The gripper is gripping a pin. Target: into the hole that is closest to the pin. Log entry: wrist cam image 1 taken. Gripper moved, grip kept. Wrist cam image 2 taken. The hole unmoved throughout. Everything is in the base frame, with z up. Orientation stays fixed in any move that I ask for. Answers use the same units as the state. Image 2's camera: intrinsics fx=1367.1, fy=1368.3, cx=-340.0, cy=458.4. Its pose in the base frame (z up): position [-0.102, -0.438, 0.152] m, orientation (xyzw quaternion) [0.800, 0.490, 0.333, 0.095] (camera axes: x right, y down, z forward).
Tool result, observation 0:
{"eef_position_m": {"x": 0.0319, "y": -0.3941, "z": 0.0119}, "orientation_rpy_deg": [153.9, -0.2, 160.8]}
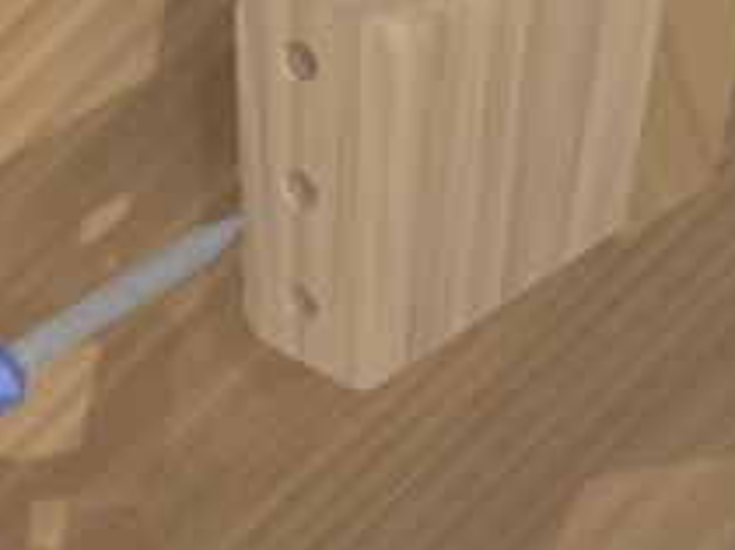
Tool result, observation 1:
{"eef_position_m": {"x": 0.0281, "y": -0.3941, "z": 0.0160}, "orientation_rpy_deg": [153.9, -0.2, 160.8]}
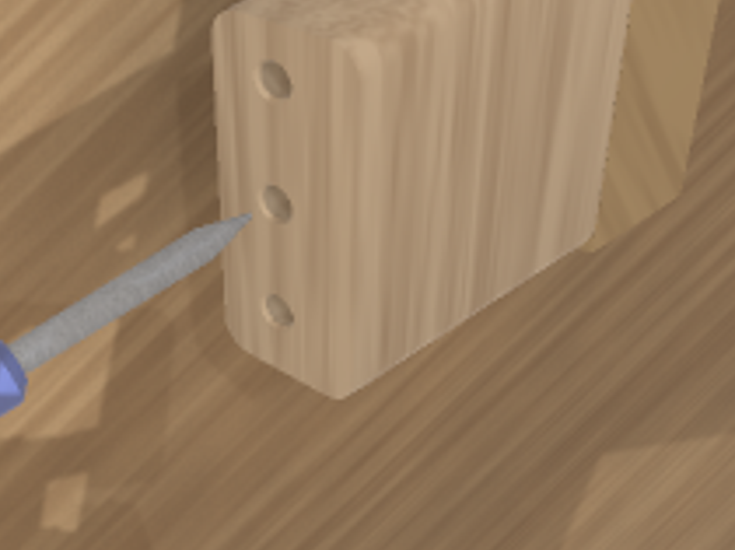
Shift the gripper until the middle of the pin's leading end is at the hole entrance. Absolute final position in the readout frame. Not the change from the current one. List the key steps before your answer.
Now at {"x": 0.0281, "y": -0.3941, "z": 0.0160}
Move by {"x": 0.0006, "y": 0.0040, "z": 0.0001}
x: 0.0281 + 0.0006 = 0.0287
y: -0.3941 + 0.0040 = -0.3901
z: 0.0160 + 0.0001 = 0.0161
Answer: {"x": 0.0287, "y": -0.3901, "z": 0.0161}
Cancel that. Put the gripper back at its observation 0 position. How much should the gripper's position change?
{"x": 0.0038, "y": 0.0000, "z": -0.0041}
